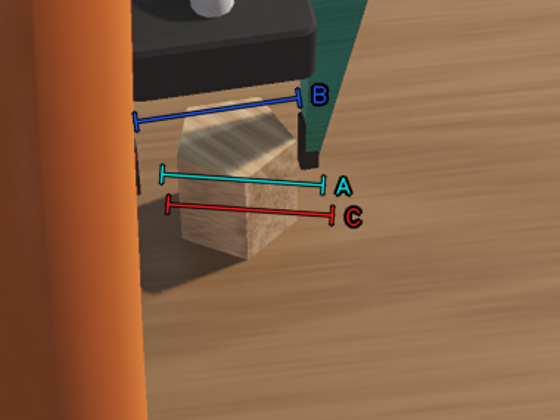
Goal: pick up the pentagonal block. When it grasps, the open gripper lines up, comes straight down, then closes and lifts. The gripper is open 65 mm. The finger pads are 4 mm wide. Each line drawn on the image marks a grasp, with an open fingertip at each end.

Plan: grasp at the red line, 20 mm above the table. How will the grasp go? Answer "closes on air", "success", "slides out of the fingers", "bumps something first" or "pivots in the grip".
success
